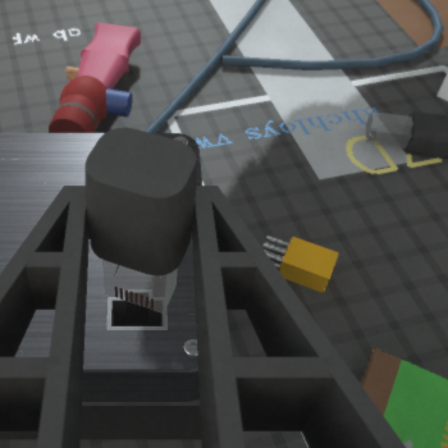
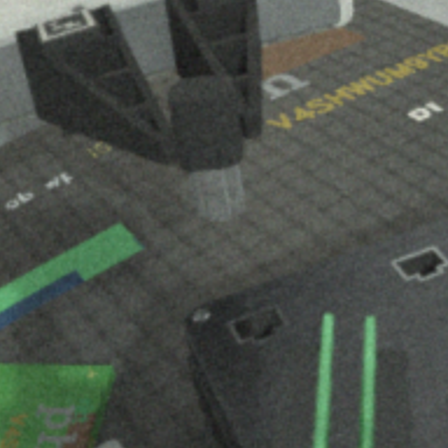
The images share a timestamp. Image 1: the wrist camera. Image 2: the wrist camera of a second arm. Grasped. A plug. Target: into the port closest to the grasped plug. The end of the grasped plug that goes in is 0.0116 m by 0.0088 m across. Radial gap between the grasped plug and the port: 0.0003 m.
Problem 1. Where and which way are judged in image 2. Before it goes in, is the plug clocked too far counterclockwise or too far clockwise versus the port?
clockwise
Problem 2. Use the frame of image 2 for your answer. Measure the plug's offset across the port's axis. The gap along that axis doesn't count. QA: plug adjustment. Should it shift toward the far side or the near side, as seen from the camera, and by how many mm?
Near side, 12.6 mm
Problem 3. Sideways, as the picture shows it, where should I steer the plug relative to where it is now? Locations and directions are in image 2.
Further right
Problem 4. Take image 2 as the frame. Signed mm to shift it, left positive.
-3.9 mm
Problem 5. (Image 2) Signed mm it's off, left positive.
3.9 mm
